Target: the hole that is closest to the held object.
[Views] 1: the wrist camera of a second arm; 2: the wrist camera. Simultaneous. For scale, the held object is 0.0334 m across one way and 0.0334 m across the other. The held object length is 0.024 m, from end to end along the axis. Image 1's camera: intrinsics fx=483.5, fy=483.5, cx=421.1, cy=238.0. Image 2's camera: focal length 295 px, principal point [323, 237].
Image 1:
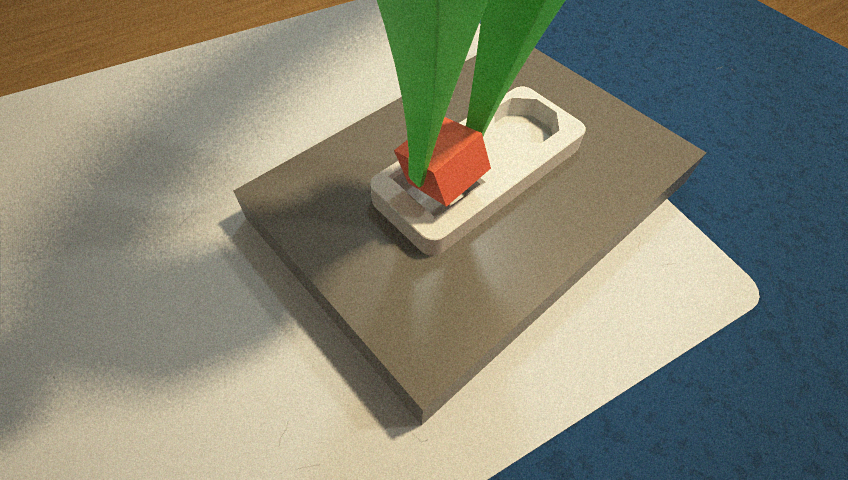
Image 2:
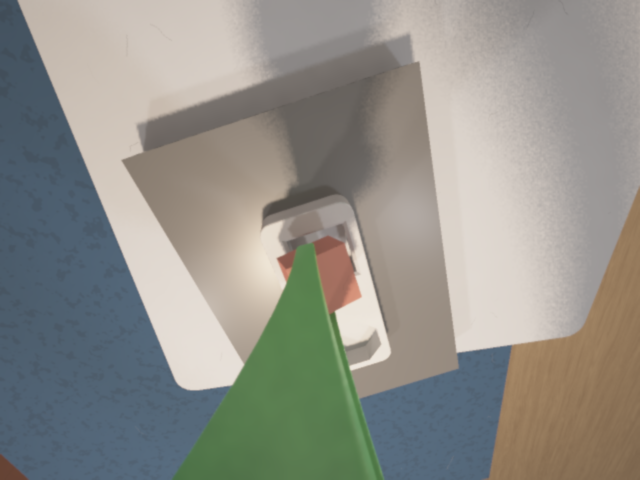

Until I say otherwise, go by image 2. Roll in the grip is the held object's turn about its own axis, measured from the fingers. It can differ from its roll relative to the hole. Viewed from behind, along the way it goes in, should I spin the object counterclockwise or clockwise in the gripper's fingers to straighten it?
counterclockwise

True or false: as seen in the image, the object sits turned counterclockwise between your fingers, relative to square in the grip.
False

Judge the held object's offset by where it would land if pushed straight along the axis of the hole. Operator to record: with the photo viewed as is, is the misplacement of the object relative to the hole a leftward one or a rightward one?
Leftward

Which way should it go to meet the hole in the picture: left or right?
Right

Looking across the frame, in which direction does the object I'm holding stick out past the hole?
To the left.

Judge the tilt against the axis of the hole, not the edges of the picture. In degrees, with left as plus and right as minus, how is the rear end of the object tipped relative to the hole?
-16°

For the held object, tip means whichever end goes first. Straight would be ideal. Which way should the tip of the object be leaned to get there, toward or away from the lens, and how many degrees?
Toward the lens, 12°

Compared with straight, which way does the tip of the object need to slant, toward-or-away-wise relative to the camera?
Toward the camera

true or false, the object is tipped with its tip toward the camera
false

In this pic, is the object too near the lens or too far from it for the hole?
Too far
